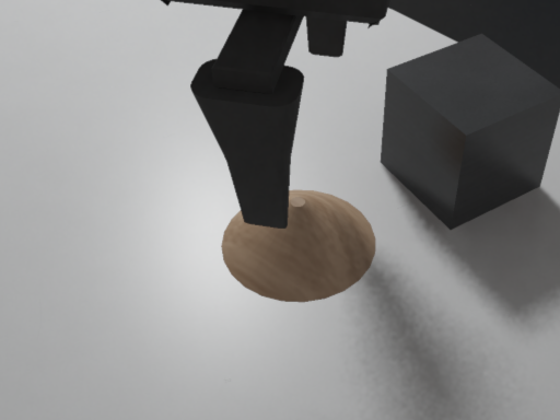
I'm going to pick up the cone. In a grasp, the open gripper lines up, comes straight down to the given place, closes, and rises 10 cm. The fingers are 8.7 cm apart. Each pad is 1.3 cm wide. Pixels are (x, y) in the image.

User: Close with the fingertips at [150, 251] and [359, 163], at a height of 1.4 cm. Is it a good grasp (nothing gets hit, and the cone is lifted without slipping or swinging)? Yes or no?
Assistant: No
